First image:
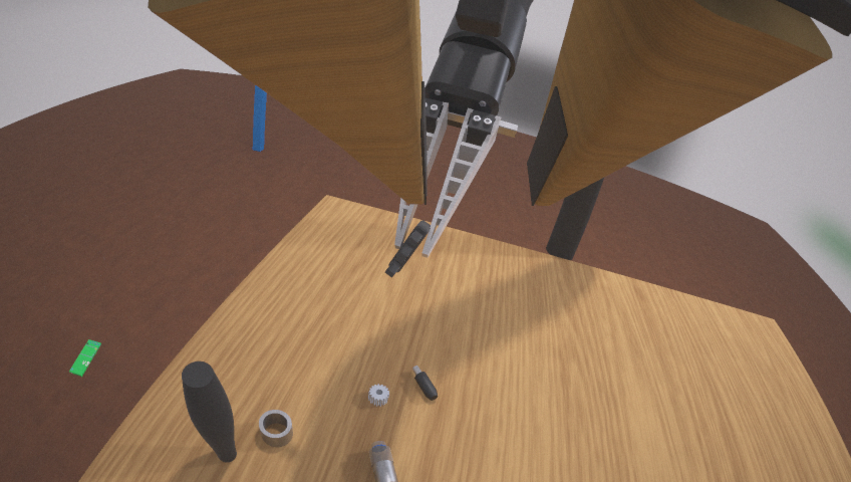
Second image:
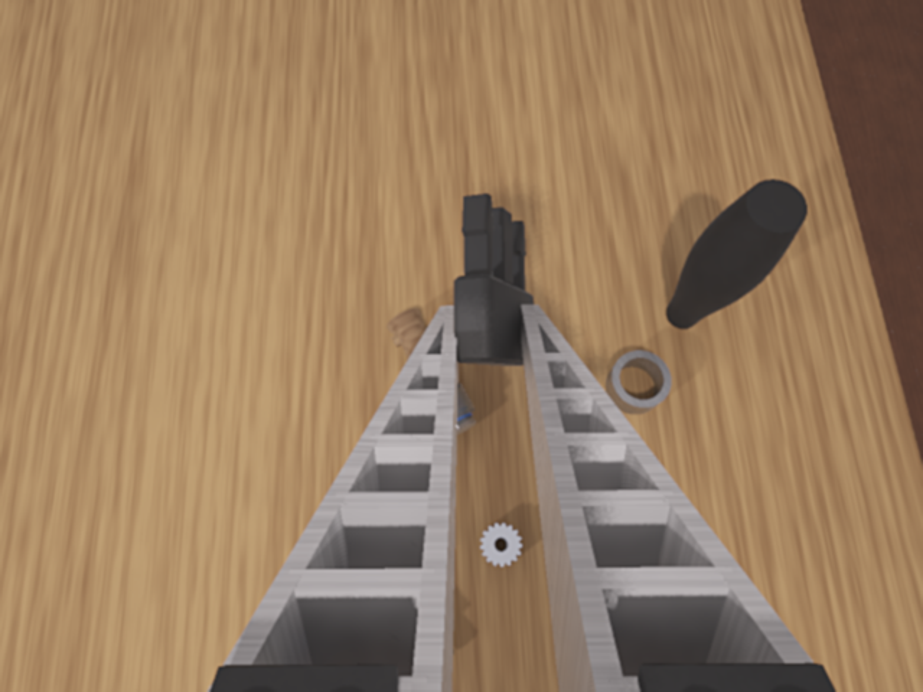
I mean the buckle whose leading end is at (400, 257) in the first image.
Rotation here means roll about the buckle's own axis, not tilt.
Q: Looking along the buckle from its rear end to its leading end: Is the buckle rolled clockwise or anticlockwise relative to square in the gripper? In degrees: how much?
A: Anticlockwise, 21 deg
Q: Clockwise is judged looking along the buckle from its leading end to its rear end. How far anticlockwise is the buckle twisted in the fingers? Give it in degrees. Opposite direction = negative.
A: -21
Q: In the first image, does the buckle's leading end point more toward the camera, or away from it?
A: Toward
